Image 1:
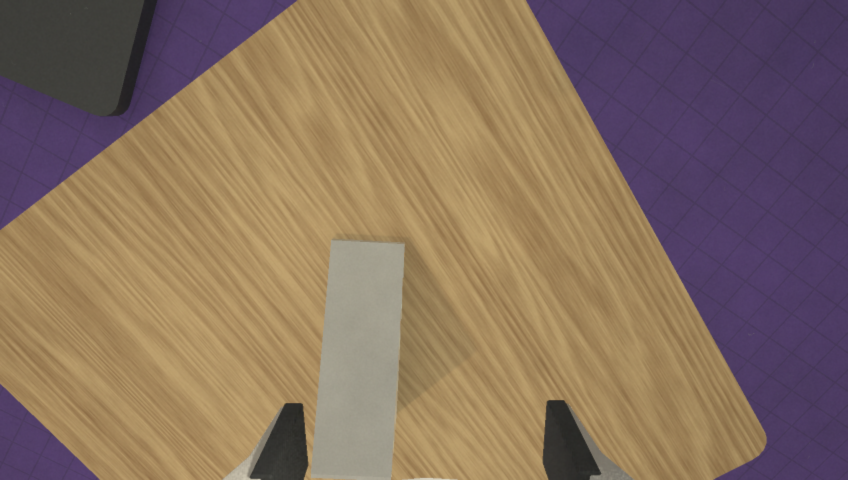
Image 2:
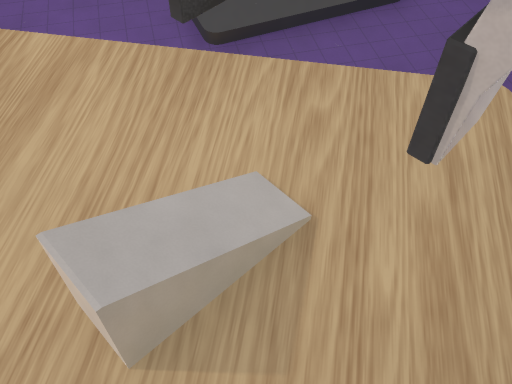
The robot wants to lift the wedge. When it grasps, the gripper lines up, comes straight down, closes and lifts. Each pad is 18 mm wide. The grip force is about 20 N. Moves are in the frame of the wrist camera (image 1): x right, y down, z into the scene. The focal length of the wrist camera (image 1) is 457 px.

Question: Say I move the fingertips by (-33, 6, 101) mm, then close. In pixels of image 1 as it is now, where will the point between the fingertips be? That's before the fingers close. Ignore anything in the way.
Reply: (358, 360)

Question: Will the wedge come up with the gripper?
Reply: Yes.
